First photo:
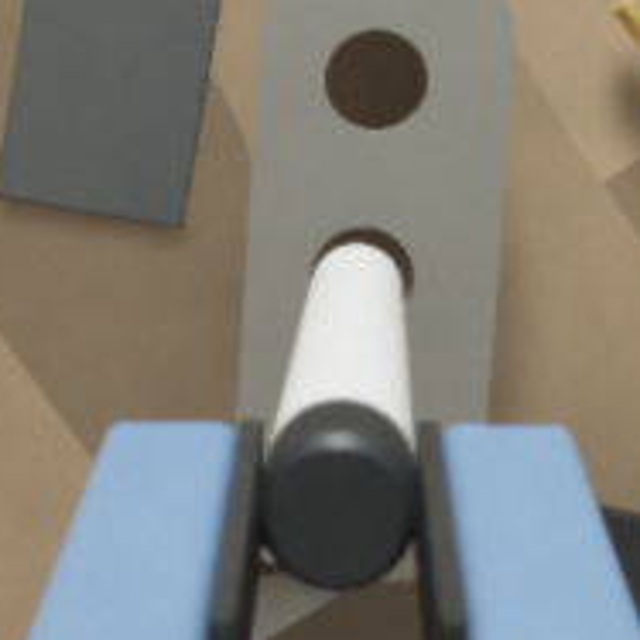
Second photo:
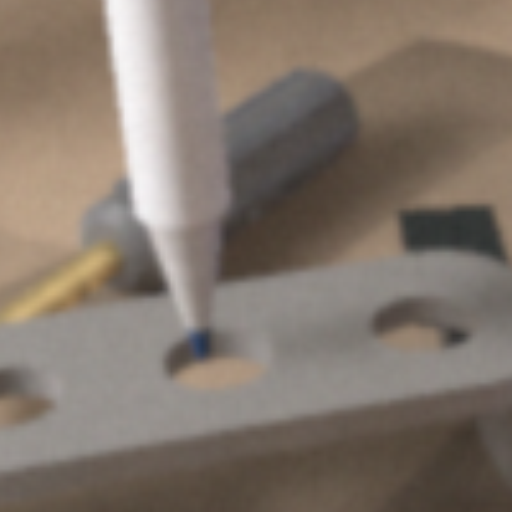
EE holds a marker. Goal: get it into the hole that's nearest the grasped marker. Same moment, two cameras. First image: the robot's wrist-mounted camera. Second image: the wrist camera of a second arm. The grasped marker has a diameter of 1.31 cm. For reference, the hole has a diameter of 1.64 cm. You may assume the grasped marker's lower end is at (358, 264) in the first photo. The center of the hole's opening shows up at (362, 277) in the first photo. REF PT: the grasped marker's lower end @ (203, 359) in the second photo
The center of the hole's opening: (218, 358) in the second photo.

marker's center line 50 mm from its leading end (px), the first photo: (354, 319)
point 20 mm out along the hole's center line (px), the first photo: (364, 302)
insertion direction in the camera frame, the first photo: [-0.01, -0.11, 0.99]
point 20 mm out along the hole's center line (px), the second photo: (206, 238)
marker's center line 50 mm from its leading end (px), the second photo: (163, 44)
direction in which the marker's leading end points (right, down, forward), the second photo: [0.03, 0.78, 0.62]
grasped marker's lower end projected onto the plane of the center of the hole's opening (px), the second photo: (204, 364)
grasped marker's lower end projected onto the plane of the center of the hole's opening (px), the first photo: (358, 263)
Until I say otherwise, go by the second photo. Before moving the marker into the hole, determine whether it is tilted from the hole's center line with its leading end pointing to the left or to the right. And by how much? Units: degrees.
right, 1°
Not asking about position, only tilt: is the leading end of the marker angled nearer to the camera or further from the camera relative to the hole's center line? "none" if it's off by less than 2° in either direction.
none
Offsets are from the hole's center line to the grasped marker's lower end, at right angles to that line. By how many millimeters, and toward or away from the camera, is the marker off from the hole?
1.1 mm toward the camera.
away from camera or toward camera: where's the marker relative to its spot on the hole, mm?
toward camera, 1.1 mm
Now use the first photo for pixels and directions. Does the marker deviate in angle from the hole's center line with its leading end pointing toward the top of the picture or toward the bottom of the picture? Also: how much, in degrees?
down, 2°
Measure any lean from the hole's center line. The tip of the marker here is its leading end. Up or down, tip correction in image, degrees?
Up 2°
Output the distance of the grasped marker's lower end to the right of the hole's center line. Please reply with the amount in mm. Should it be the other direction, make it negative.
-0.7
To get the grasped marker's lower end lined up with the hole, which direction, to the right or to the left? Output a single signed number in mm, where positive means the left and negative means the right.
-0.7
